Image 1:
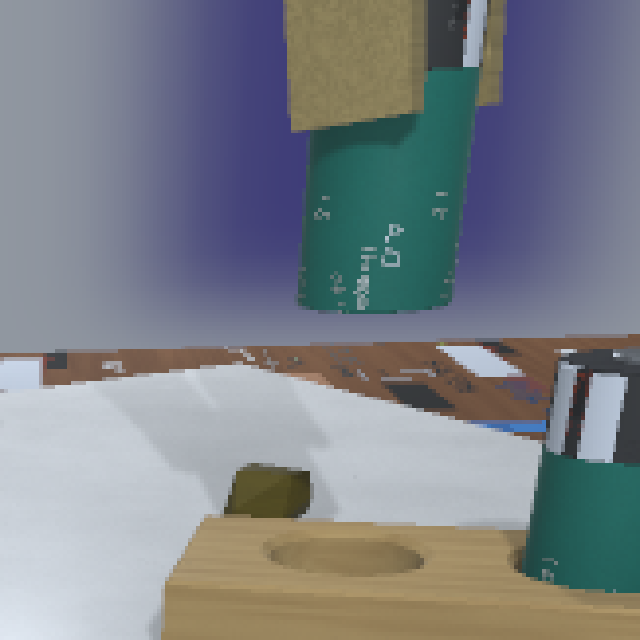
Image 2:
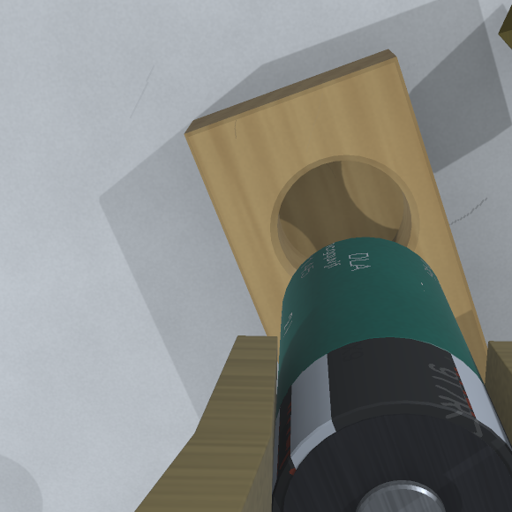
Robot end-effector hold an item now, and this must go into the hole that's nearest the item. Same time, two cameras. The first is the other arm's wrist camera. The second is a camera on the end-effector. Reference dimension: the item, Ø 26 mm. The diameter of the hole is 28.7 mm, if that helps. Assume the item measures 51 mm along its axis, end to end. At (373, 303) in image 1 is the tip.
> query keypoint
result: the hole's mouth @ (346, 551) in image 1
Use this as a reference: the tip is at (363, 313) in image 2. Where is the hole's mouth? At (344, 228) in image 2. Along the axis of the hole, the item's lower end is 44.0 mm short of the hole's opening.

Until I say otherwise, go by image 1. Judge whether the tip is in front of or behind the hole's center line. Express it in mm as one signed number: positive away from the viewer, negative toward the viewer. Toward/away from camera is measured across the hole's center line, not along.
0
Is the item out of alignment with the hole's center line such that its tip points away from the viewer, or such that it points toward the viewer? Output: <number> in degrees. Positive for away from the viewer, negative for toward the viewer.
0
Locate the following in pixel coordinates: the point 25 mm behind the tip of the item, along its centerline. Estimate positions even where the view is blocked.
(389, 144)
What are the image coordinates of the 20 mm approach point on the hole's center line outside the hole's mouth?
(357, 443)
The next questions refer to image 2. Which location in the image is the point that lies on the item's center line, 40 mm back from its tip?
(389, 458)
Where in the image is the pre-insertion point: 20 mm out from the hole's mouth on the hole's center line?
(350, 261)
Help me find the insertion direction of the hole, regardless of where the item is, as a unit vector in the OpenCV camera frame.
[0.01, -0.33, 0.94]
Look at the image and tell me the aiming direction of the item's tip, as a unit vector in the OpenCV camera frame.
[0.01, -0.33, 0.94]
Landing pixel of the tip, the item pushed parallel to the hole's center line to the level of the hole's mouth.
(346, 227)
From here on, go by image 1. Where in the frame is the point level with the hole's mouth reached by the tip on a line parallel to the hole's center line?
(346, 550)
